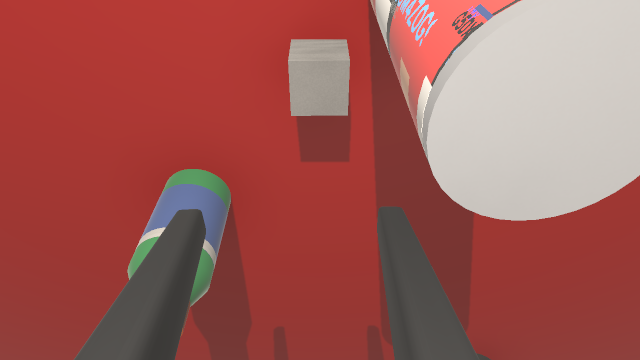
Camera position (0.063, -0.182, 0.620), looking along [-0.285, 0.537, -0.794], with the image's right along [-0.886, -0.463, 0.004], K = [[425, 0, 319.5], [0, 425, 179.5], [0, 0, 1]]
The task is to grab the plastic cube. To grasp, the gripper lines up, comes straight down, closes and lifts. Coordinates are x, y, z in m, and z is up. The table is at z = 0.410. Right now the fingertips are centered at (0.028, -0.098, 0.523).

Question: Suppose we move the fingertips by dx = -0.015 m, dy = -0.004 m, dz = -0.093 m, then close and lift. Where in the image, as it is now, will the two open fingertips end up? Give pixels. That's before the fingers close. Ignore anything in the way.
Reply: (275, 96) and (386, 94)

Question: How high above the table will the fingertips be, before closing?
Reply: 0.020 m

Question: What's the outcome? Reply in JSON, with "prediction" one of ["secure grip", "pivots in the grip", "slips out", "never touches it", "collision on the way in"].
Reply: {"prediction": "secure grip"}
